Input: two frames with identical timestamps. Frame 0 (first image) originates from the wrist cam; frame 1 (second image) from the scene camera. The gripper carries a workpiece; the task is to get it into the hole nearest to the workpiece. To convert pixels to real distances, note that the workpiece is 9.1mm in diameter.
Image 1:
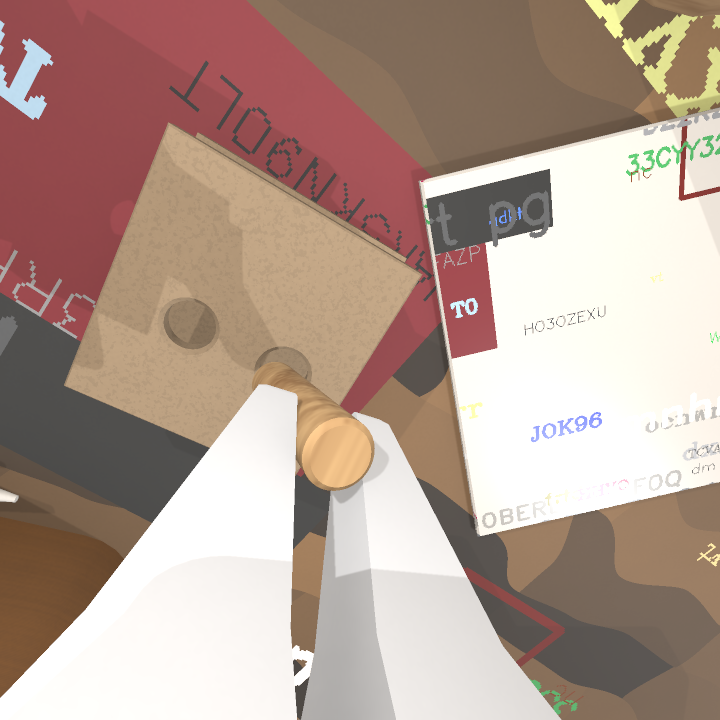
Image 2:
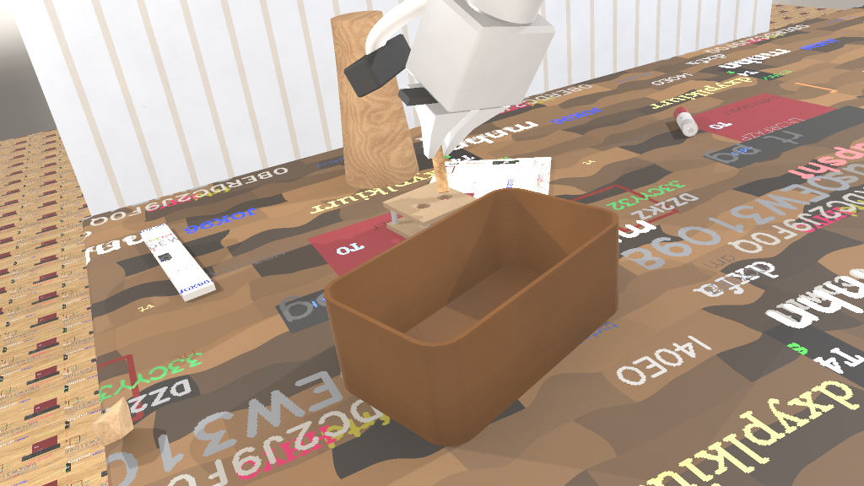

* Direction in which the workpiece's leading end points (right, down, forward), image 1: [-0.36, -0.16, 0.92]

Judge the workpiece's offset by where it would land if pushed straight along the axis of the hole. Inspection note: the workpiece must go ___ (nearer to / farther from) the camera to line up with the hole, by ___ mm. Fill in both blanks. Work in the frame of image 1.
Nearer to, 0.7 mm

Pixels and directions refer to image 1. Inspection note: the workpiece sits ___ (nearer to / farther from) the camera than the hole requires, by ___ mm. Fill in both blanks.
Farther from, 0.7 mm

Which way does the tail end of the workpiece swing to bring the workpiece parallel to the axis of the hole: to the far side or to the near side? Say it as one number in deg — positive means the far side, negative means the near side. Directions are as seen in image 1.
16.3

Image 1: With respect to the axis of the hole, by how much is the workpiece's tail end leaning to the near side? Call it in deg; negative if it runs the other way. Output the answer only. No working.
16.3
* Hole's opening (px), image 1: [283, 373]

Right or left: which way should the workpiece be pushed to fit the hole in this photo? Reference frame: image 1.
It should be pushed to the right.
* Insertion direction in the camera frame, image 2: [0.12, 0.88, 0.46]
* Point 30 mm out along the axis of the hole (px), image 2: [440, 160]
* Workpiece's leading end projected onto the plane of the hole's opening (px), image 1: [276, 374]
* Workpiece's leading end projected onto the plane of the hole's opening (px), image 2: [444, 197]
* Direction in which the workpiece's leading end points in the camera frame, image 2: [0.17, 0.98, 0.11]
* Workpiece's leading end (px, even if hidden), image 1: [274, 383]
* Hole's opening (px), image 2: [444, 196]
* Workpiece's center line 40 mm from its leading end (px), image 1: [336, 451]
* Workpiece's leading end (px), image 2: [444, 192]

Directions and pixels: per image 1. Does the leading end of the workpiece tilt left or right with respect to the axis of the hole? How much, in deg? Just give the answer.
Left, 13.6°

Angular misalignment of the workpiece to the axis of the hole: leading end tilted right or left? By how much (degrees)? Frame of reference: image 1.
Left, 13.6°
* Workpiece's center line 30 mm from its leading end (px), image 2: [437, 154]
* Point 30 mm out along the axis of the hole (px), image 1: [265, 454]
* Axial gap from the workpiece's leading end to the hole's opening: 4.2 mm
